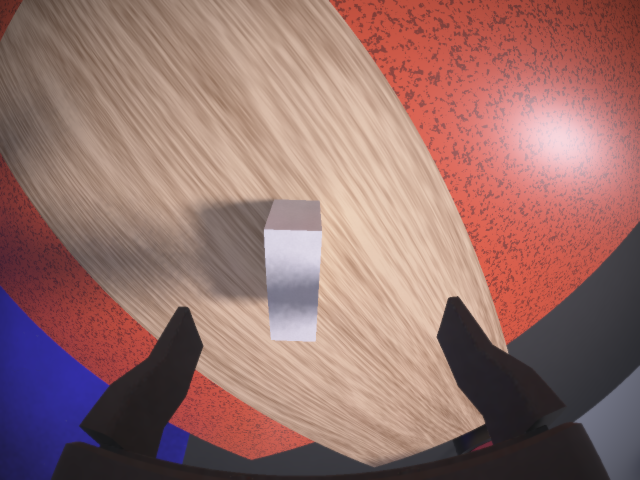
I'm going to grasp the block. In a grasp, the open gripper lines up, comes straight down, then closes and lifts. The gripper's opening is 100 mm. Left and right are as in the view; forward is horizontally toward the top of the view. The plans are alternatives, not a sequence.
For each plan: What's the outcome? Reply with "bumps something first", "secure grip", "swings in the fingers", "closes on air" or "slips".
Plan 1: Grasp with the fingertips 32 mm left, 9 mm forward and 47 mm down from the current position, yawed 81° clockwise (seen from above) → slips
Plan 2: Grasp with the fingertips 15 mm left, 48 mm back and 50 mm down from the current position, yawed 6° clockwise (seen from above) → closes on air
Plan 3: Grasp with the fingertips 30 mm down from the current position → secure grip
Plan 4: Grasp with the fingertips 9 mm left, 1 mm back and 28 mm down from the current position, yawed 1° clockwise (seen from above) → secure grip
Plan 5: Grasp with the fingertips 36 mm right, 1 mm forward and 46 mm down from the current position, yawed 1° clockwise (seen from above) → bumps something first
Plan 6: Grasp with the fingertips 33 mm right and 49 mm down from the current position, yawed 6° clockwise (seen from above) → bumps something first
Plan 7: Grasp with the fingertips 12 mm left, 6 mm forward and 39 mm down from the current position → secure grip
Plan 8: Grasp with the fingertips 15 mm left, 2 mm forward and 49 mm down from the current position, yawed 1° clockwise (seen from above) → secure grip
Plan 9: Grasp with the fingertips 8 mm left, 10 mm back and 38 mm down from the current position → secure grip
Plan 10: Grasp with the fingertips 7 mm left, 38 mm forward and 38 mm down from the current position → secure grip
